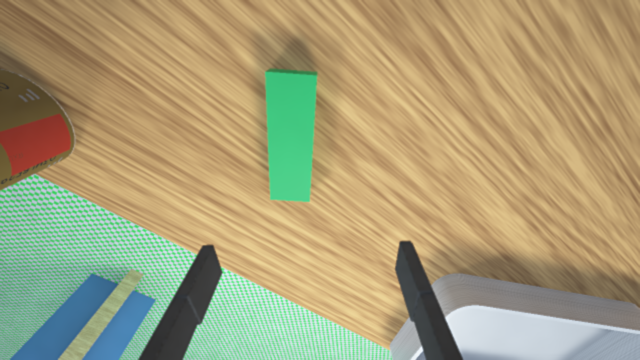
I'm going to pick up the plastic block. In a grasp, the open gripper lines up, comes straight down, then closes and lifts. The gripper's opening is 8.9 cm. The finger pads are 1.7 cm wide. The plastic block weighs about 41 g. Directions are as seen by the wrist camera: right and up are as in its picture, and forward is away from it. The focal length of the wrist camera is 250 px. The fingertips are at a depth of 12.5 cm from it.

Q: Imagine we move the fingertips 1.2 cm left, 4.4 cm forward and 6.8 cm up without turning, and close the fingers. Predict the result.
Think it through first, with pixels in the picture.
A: Open fingertips: (227, 138) and (358, 134)
Their height above the table: 1.3 cm
Way in: clear.
The fingers overlap it by 0.4 cm from their tips.
Width at the pads: 3.1 cm
Once gripped, the pads press on it about 5° from head-on.
Weight: about 41 g
Center of mass: (291, 141), 0.5 cm horizontally from the middle of where it's gripped
The pads can hold that.
Answer: It's held firmly, and lifts cleanly.
